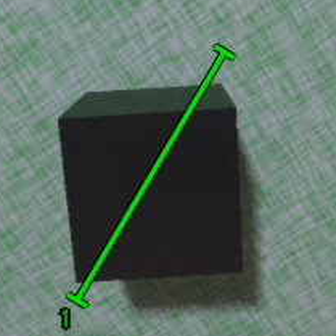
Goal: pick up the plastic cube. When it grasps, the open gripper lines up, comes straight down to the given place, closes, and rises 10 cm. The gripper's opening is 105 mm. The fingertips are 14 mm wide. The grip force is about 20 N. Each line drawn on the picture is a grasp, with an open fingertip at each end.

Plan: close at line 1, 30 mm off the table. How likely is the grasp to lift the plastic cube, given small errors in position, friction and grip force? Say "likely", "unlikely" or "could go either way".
likely
